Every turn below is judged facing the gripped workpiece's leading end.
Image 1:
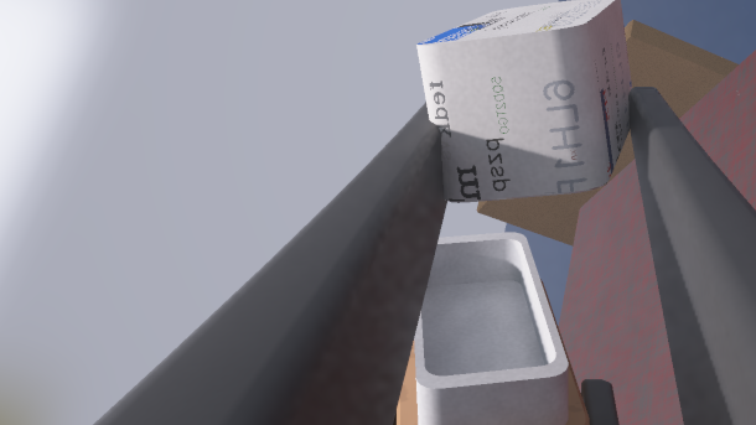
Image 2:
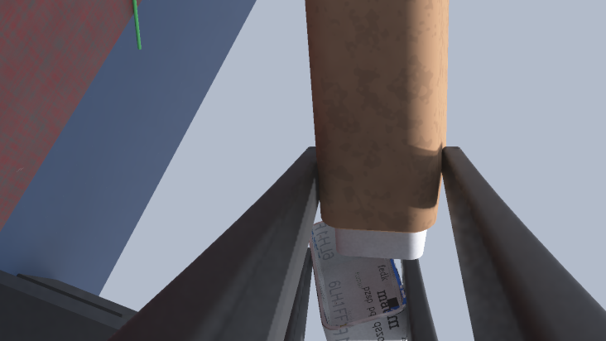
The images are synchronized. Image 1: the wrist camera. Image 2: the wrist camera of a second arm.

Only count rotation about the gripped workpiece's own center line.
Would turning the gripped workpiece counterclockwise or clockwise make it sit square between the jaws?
Clockwise
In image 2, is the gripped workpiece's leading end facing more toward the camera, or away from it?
Toward
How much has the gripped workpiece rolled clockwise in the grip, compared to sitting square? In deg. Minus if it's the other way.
-10.0
